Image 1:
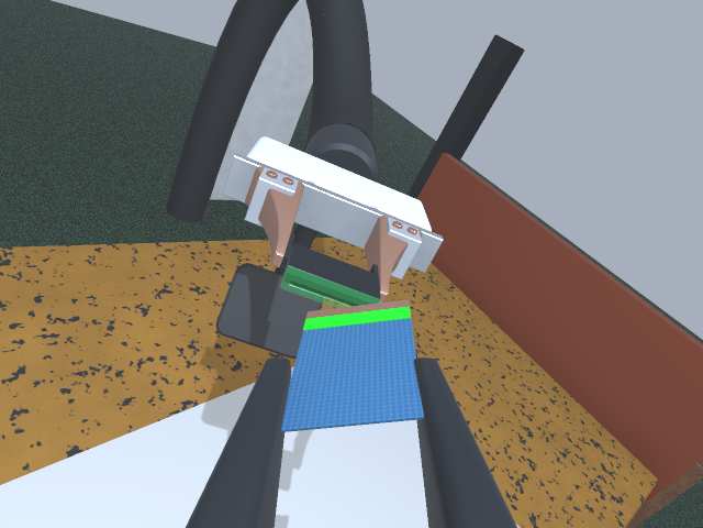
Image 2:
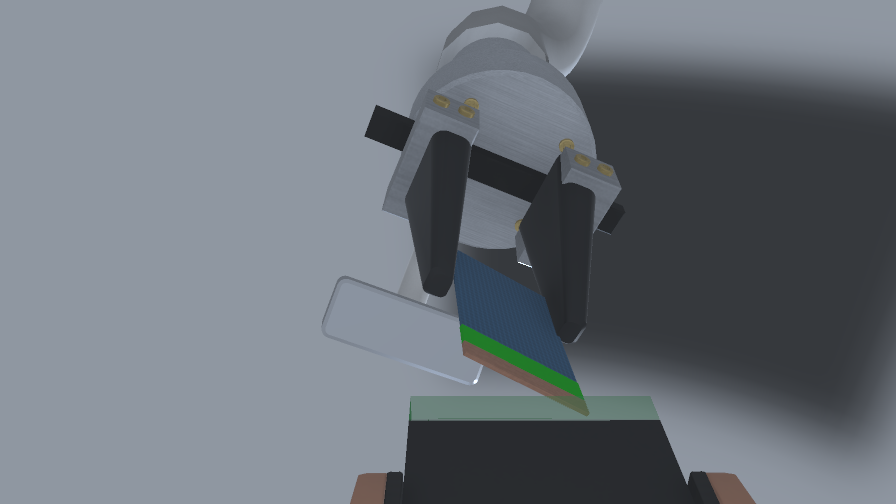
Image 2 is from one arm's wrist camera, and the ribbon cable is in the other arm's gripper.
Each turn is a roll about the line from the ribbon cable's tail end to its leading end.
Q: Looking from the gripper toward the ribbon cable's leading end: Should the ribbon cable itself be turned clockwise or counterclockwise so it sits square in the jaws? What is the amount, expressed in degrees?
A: clockwise, 9.3°
